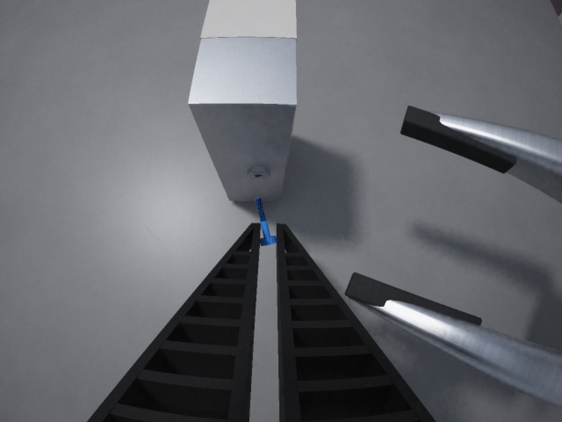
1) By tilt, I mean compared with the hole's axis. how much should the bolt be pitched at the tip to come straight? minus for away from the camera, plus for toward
-14°
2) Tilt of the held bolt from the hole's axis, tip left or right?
Left
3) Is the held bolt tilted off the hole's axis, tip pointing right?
No
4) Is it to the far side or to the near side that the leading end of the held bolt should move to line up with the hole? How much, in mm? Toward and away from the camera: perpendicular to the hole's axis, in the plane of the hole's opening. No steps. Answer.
0.0 mm
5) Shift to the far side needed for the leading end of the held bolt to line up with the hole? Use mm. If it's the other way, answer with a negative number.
0.0
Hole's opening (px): [258, 176]
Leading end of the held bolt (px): [258, 197]
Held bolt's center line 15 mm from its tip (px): [266, 232]
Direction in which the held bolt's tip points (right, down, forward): [-0.23, -0.97, -0.03]
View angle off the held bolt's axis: 89°
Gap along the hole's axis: 9.7 mm
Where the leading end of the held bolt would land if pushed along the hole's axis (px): [258, 176]
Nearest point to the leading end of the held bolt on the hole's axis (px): [258, 197]
